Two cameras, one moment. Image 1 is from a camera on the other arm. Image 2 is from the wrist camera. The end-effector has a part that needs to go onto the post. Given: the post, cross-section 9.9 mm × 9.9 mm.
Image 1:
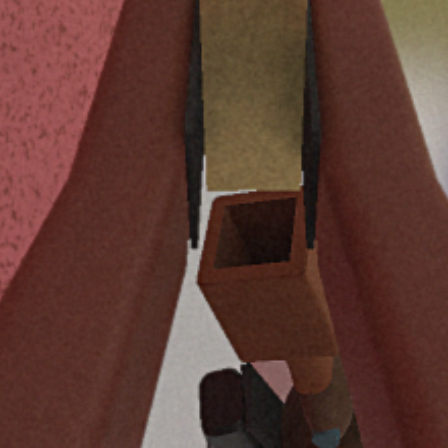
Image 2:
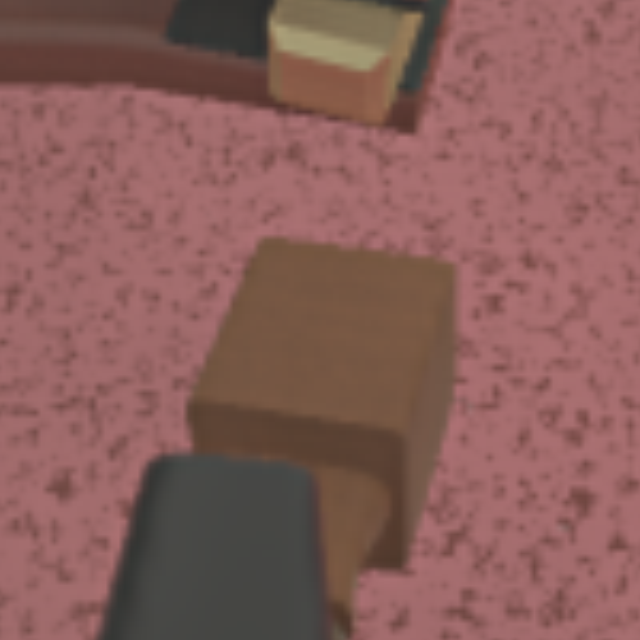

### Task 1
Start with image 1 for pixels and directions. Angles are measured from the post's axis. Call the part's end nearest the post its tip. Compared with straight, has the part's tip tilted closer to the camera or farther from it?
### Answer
Closer to the camera.

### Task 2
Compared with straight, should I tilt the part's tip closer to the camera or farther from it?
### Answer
Farther from the camera.

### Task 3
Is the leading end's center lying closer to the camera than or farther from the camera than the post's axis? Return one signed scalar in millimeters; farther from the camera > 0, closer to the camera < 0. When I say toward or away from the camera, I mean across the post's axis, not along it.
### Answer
9.0

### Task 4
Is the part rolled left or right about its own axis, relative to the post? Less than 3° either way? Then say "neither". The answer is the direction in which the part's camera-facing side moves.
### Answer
left

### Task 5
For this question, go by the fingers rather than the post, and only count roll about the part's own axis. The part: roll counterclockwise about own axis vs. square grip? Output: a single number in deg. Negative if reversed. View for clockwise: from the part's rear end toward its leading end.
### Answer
9

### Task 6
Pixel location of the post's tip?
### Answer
[252, 167]

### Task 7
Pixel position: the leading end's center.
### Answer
[255, 232]

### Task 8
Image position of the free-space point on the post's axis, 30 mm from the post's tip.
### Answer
[252, 342]

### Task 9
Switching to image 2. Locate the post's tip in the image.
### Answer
[322, 87]

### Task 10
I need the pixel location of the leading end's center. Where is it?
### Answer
[360, 320]

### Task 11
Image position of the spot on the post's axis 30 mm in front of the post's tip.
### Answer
[200, 407]

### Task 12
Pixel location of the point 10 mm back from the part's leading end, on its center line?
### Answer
[326, 415]

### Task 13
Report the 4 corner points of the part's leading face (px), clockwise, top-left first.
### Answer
[256, 231], [458, 258], [456, 404], [271, 376]

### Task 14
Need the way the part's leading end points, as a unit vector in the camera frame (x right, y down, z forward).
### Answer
[0.28, -0.77, 0.57]

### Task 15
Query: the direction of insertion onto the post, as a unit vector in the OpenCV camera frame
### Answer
[0.31, -0.90, 0.29]

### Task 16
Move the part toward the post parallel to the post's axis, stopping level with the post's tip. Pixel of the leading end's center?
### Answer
[431, 111]

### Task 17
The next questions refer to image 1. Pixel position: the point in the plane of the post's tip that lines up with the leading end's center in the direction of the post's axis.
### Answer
[255, 113]

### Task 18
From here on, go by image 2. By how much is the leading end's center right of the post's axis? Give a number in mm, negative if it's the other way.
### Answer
8.8

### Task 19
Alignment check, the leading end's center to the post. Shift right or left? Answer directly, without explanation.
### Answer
left
